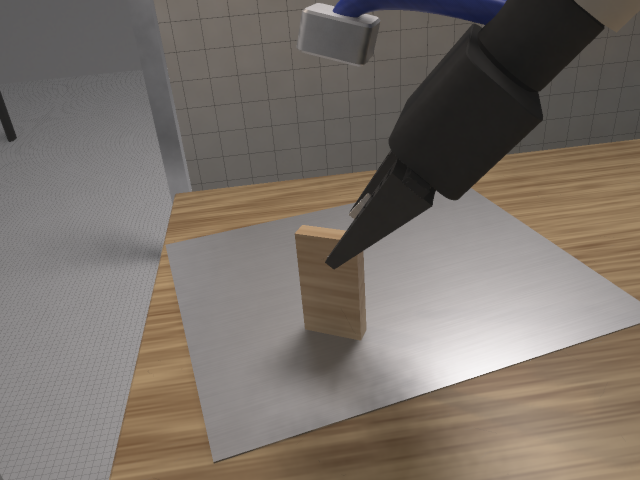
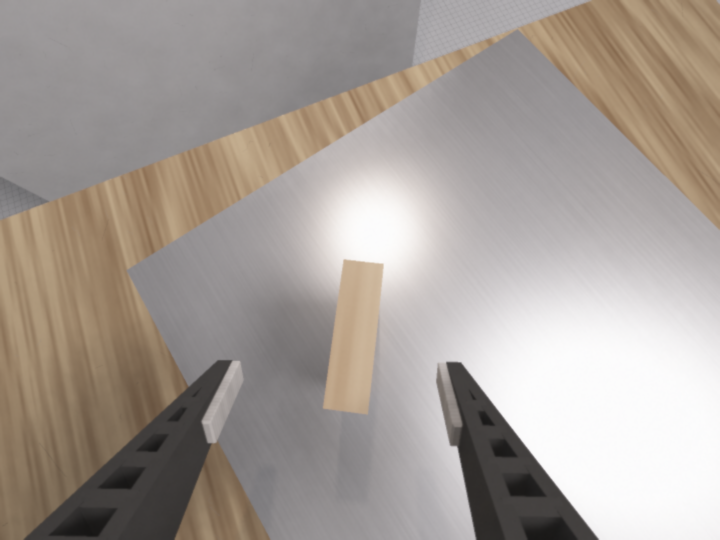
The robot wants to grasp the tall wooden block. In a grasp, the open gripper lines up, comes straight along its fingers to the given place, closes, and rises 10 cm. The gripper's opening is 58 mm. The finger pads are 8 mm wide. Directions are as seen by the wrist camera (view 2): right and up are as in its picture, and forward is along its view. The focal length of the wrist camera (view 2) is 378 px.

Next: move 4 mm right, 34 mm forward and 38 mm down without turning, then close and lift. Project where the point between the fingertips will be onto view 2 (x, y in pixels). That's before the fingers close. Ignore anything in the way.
[352, 445]

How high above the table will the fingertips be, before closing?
41 mm

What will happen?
The fingers miss it, and close on air.

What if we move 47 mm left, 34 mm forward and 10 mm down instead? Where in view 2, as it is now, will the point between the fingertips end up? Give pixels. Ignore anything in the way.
[221, 373]

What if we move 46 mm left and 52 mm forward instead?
[239, 339]

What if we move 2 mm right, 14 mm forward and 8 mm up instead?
[345, 337]

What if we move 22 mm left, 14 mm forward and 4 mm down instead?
[274, 370]
